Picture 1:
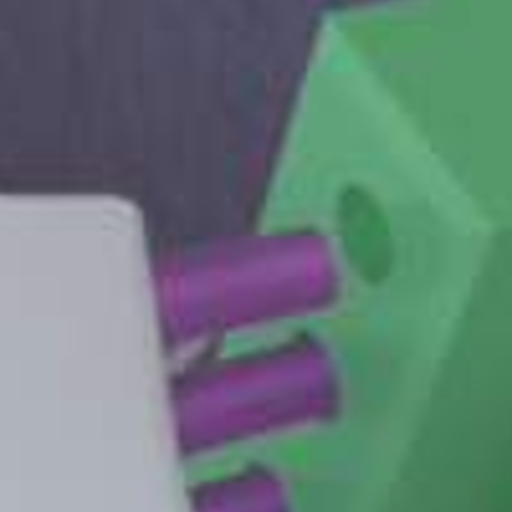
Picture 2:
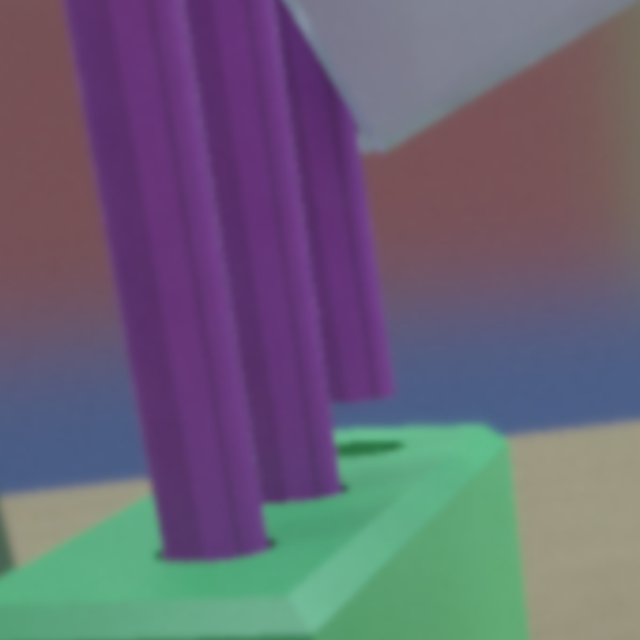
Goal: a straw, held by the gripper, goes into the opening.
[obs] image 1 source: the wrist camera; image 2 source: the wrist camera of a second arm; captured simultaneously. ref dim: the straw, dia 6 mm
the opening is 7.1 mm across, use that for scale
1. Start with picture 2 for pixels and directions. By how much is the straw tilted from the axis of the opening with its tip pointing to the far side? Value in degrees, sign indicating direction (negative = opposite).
-1
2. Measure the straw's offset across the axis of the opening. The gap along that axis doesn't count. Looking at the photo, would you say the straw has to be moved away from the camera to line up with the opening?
Yes
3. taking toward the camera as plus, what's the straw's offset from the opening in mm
+1.6 mm
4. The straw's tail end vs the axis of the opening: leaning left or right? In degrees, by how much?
1° left
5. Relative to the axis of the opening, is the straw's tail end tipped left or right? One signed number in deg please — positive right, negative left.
-1
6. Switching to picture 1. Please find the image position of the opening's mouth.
(364, 233)
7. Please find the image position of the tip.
(316, 266)
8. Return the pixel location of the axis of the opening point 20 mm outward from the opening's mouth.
(119, 299)
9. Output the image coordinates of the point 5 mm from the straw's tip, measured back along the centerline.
(255, 280)
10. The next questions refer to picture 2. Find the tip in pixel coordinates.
(353, 397)
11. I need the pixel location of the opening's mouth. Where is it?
(358, 448)
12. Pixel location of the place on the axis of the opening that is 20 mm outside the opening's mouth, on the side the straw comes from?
(320, 164)
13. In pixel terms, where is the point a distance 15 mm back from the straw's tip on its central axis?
(320, 180)
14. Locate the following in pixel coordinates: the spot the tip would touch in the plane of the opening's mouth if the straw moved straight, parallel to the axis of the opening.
(361, 451)
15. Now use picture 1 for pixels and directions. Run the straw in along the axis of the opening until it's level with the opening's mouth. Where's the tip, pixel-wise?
(363, 253)
